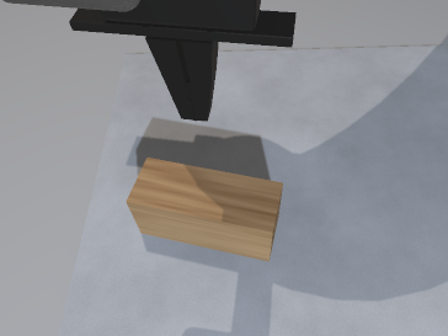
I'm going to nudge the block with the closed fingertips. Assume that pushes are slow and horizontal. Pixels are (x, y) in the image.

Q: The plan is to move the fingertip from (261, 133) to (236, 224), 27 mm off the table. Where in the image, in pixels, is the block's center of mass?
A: (208, 209)

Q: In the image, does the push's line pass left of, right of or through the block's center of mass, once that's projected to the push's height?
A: Right of it

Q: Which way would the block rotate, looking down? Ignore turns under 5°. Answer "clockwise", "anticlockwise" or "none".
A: clockwise
